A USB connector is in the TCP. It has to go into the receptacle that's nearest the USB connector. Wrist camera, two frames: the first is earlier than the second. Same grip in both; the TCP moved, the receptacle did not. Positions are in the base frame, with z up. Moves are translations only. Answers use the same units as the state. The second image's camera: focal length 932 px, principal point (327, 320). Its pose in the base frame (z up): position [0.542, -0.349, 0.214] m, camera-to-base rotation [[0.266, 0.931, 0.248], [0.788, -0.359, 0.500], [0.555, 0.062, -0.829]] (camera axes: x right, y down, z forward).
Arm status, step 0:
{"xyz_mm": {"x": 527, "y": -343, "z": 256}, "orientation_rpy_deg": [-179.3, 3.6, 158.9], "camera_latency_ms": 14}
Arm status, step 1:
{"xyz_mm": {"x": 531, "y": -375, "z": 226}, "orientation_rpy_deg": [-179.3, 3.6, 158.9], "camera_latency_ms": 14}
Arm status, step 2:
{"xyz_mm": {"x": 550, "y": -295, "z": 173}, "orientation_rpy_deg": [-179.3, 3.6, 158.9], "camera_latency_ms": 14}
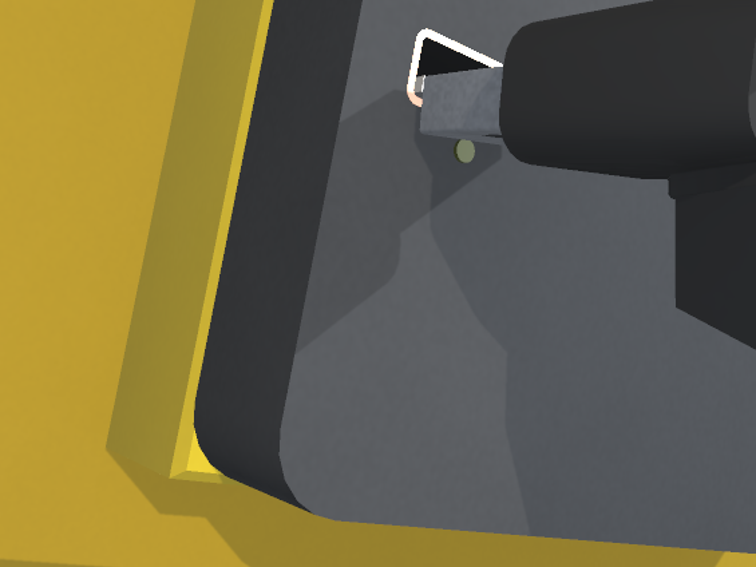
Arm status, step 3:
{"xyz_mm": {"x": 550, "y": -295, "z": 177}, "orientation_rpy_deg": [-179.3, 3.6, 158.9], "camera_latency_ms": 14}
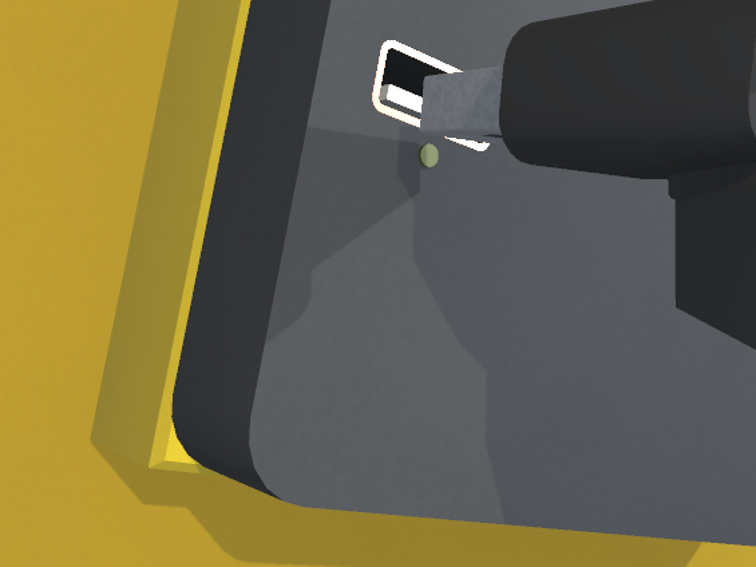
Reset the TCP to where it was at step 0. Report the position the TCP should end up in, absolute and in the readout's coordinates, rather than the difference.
{"x": 527, "y": -343, "z": 256}
